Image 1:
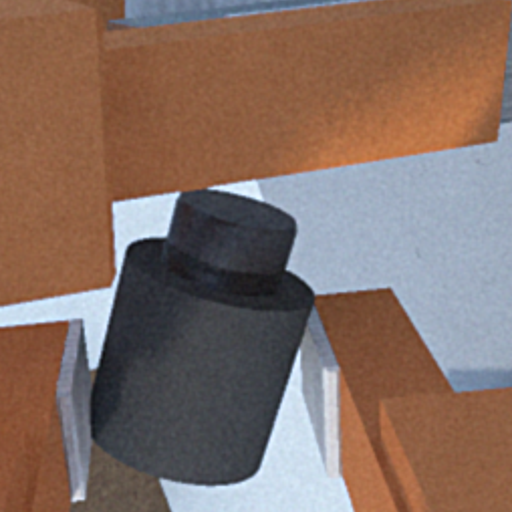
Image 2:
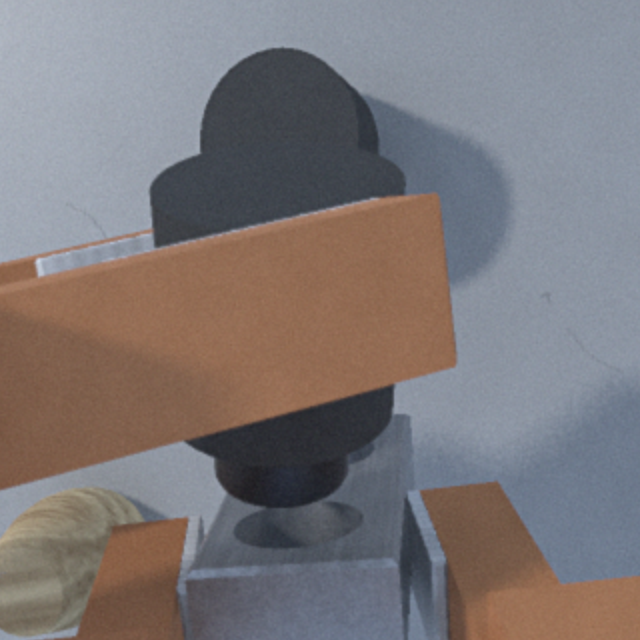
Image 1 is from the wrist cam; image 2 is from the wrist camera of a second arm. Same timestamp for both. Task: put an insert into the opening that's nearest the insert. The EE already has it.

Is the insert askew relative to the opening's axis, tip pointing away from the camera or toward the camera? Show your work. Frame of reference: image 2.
If it were straight, the insert would be seen about 72° from end-on
It's seen about 58° from end-on
Its rear end leans 72 - 58 = 14° toward the camera, so its tip points away from the camera
So: Away
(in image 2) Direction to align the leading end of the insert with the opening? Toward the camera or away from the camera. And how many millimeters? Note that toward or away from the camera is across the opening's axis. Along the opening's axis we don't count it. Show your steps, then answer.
Image 2: tip at (281, 472), opening at (298, 523)
Image 1: tip at (238, 208), opening at (256, 142)
Let g be the gap along the axis, d the offset away from image 2's camera, and s the offset to the right in image 2
s ≈ -1.4 mm
In image 2 it looks 6.8 mm out along the axis: 0.94 g + 0.35 d = 6.8
In image 1 it looks -2.3 mm across the axis (right is positive): 0.9 d - 0.43 s = -2.3
Solving: g = 8.4 mm, d = -3.2 mm
So: 3.2 mm away
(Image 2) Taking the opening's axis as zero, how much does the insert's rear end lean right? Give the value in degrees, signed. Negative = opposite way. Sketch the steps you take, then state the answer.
Tip at (281, 472)
30 mm back along its center line: (277, 245)
If it were straight, that would be at (254, 231)
The difference has a component of 21.2 px right
At about 8.6 px/mm, that's 21.2 / 8.6 = 2.5 mm
Its rear end leans asin(2.5 / 30) = 5° that way, so its tip points left
So: +5
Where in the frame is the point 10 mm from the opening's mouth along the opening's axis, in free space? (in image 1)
(255, 213)
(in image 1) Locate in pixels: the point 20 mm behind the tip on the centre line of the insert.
(201, 339)
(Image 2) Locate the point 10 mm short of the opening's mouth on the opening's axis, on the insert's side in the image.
(290, 452)
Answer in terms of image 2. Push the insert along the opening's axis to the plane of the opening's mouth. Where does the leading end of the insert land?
(288, 533)
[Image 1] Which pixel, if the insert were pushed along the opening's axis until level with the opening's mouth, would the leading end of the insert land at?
(239, 146)
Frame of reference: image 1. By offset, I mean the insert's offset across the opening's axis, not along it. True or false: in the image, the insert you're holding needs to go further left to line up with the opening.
False
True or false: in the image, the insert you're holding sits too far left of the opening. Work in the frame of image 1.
True
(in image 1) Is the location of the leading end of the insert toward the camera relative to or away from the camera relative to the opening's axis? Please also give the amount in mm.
2.6 mm toward
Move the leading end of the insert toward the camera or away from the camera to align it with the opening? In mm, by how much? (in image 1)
2.6 mm away
